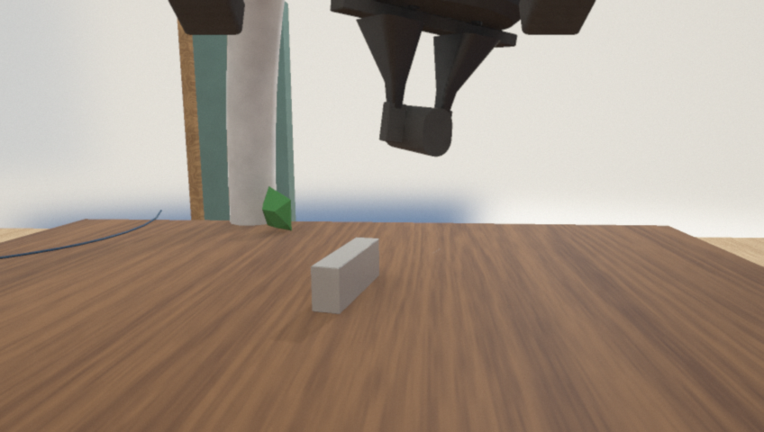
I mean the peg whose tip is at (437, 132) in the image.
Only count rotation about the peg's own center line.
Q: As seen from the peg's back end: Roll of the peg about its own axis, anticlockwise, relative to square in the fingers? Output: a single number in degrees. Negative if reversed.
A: -6
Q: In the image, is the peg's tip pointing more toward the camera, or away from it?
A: toward
